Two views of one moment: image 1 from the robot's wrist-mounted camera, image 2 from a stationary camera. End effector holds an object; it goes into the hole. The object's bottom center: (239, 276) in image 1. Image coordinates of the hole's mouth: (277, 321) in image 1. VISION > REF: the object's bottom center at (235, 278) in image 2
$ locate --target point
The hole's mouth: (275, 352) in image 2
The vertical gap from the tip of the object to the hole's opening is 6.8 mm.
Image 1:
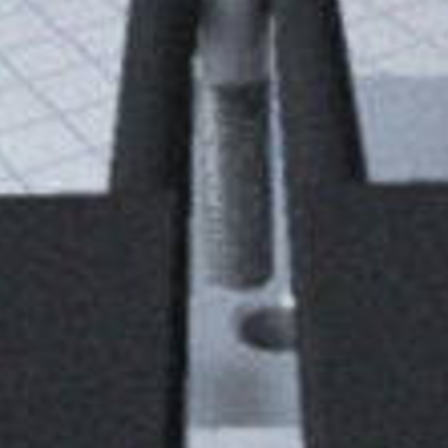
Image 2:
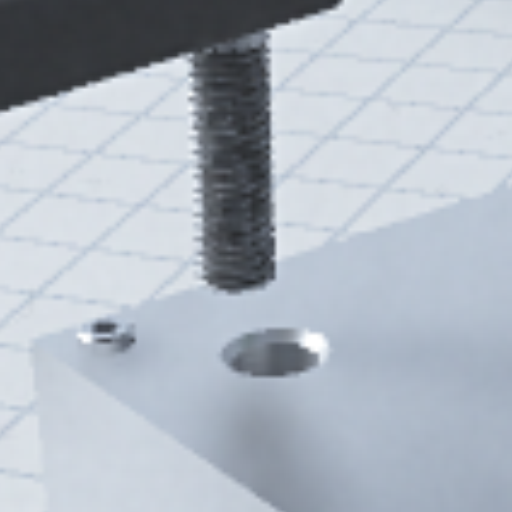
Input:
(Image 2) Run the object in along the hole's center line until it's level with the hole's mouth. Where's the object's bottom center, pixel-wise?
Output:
(240, 342)

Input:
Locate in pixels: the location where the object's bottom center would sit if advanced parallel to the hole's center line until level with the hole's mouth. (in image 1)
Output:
(240, 329)

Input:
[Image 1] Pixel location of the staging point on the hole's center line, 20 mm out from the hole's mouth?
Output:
(274, 162)

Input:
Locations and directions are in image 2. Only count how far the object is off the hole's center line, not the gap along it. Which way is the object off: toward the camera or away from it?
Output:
Away from the camera, 2.8 mm.

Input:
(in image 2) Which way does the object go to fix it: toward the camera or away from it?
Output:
Toward the camera, 2.8 mm.

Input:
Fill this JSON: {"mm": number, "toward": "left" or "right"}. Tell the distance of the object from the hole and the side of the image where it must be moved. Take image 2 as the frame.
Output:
{"mm": 3.3, "toward": "right"}

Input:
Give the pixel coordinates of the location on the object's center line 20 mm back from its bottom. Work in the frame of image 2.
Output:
(229, 83)

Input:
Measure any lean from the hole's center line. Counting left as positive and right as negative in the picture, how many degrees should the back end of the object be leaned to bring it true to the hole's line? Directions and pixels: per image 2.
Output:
2.1°

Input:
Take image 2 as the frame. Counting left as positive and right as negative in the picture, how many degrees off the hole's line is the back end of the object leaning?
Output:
-2.1°
